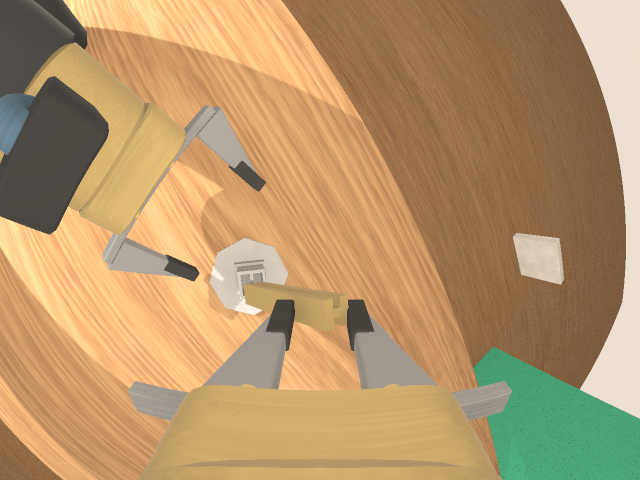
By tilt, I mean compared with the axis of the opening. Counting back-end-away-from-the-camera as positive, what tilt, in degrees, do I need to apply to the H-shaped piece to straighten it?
4.5 degrees

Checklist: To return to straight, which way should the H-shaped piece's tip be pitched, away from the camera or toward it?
The tip should be pitched 4.5° toward the camera.

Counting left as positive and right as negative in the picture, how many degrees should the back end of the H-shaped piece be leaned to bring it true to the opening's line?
22.9°

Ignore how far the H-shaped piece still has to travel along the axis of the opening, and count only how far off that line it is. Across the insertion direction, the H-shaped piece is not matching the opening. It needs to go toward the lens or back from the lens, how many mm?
Toward the lens, 3.1 mm.

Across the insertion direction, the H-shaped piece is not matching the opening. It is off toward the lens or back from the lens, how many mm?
Back from the lens, 3.1 mm.

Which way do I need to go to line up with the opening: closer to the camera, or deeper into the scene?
Closer to the camera.
